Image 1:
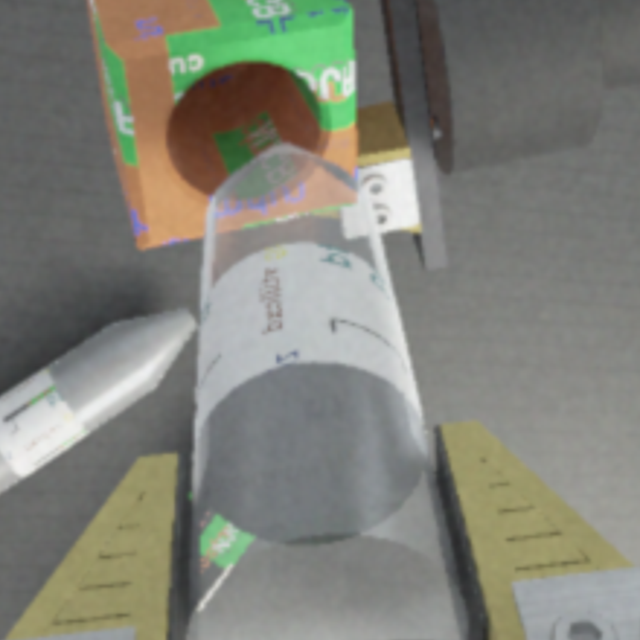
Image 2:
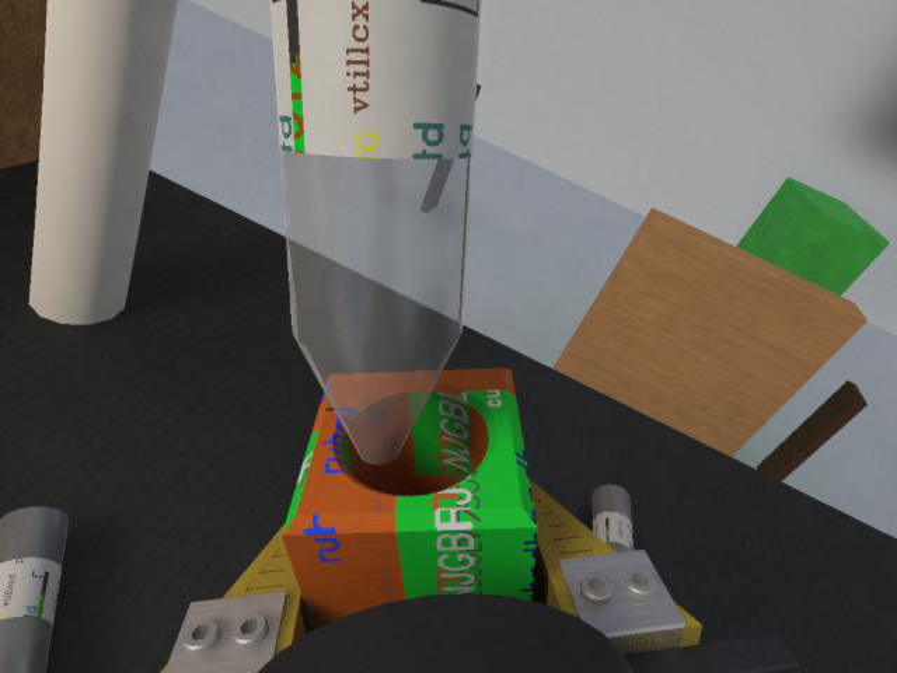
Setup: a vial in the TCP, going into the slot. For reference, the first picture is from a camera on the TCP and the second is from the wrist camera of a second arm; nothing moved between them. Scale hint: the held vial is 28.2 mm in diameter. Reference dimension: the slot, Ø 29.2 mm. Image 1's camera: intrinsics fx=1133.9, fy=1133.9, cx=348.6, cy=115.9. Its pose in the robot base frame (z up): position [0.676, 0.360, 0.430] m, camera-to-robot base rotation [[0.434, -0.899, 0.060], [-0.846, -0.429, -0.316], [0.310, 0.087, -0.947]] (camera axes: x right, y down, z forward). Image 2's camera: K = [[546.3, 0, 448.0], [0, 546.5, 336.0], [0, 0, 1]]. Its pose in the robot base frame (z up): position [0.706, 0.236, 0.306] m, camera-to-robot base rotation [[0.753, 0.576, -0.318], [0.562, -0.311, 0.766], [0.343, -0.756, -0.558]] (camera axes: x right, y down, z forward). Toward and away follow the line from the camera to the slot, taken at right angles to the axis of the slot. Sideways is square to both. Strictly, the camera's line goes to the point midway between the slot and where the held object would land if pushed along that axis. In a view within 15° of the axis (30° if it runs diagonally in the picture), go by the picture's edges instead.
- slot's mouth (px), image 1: (247, 135)
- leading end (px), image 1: (284, 161)
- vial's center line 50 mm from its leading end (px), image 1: (298, 315)
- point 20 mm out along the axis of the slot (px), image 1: (273, 192)
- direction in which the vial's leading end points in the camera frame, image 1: [-0.09, -0.41, 0.91]
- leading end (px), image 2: (379, 453)
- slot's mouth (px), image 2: (414, 432)
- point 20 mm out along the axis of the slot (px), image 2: (406, 348)
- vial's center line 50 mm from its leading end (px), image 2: (378, 175)
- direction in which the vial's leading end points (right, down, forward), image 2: [-0.04, 0.93, 0.37]
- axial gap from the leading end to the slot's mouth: 0.09 cm
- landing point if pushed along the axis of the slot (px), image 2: (379, 456)
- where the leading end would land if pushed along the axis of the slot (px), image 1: (283, 158)
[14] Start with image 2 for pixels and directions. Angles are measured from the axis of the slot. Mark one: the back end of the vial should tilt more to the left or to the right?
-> left
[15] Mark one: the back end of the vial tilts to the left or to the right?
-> right
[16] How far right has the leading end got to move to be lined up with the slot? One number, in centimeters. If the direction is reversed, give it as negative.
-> +0.73
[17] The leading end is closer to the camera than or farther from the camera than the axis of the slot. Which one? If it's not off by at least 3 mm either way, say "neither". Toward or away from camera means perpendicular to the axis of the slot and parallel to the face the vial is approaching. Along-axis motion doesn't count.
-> closer
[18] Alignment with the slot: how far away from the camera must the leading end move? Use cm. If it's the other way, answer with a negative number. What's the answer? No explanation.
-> +0.52
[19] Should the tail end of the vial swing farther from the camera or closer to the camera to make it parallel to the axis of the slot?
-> closer
